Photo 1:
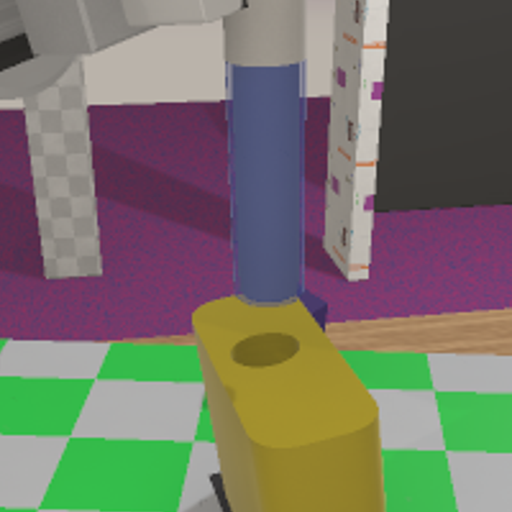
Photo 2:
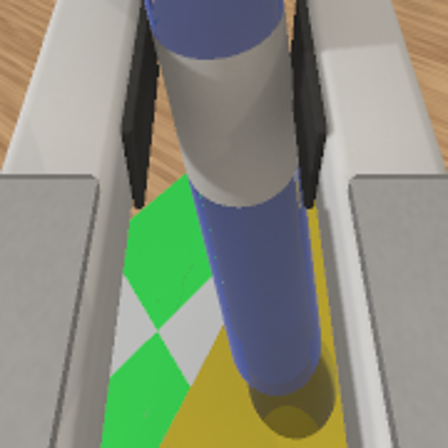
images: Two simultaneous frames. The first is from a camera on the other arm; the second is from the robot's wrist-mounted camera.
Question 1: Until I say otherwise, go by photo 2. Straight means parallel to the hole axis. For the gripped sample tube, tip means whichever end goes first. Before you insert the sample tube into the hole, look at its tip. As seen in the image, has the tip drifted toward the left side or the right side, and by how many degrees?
The right side, 5 degrees
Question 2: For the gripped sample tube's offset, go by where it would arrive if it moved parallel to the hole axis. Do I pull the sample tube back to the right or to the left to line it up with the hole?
right
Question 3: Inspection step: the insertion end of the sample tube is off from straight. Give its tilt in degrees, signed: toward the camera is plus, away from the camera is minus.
4°
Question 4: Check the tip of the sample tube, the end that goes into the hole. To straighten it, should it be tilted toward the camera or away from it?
Away from it
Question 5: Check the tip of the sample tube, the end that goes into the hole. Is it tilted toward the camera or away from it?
Toward the camera
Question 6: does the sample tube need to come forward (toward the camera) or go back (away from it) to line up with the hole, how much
forward, 0.9 mm
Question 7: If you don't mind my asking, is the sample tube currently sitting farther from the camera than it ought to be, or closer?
farther
